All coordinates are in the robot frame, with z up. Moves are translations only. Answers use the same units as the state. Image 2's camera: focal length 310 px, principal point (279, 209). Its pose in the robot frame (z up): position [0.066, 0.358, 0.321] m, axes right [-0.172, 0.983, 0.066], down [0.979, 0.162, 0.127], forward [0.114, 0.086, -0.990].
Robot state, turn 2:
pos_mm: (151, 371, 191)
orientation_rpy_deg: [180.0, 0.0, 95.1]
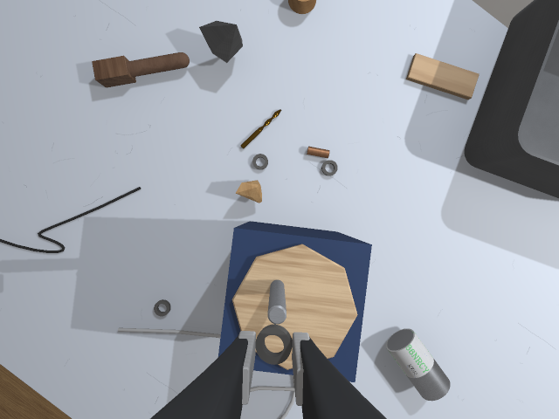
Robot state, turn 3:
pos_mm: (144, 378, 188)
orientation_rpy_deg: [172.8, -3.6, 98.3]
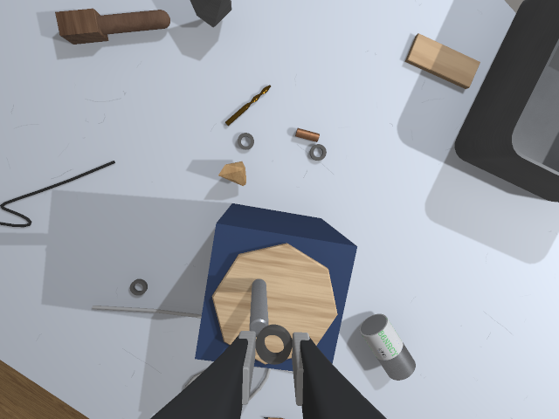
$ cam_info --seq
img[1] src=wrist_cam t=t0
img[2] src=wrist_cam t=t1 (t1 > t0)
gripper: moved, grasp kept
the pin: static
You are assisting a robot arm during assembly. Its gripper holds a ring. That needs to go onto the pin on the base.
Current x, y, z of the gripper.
(144, 378, 188)
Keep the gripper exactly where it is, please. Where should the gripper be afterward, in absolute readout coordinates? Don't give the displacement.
(144, 378, 188)
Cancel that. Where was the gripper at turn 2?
(151, 371, 191)
